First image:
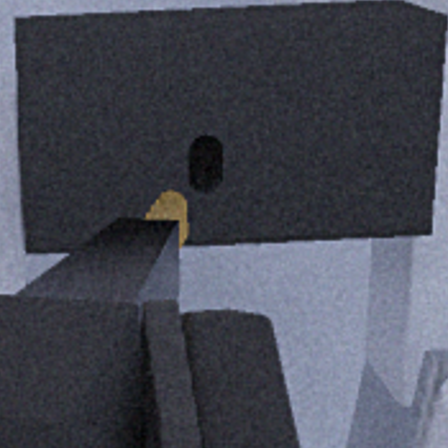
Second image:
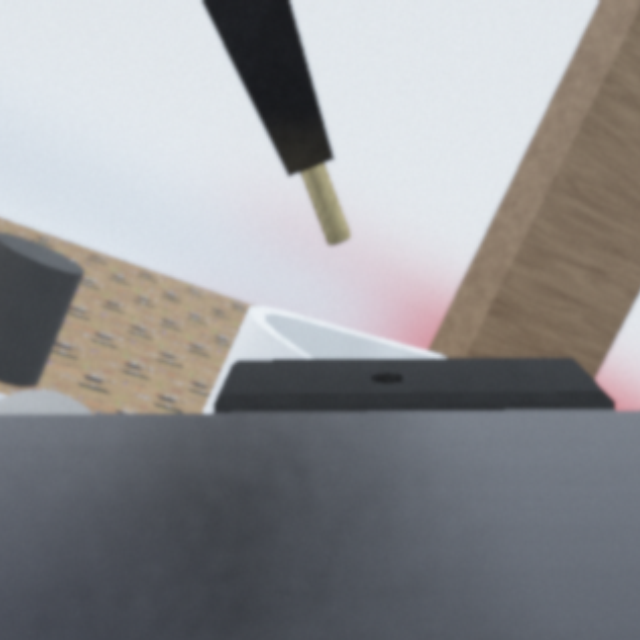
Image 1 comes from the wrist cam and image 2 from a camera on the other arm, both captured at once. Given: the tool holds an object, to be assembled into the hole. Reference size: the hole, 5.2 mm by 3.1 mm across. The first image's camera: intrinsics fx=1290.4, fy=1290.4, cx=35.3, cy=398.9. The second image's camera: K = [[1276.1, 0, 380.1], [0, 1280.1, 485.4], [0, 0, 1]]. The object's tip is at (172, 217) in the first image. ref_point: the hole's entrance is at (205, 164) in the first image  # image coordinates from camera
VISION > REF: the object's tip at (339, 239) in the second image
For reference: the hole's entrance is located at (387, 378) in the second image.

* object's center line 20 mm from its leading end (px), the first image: (102, 327)
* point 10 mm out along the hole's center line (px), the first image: (223, 190)
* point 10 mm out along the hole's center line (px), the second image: (387, 274)
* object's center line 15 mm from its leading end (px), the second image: (279, 80)
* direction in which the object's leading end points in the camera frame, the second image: [0.34, 0.86, 0.37]
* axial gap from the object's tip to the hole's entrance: 13 mm
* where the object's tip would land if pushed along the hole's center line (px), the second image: (340, 380)
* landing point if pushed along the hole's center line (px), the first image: (154, 179)
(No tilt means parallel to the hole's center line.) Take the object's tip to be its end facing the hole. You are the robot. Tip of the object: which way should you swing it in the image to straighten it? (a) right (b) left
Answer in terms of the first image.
b
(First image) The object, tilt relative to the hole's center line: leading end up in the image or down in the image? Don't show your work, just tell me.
up
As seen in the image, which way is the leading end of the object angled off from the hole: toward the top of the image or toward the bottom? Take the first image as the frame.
top
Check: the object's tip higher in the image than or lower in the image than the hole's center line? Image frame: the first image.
lower
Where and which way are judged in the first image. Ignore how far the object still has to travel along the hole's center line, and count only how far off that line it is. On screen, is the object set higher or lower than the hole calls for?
lower
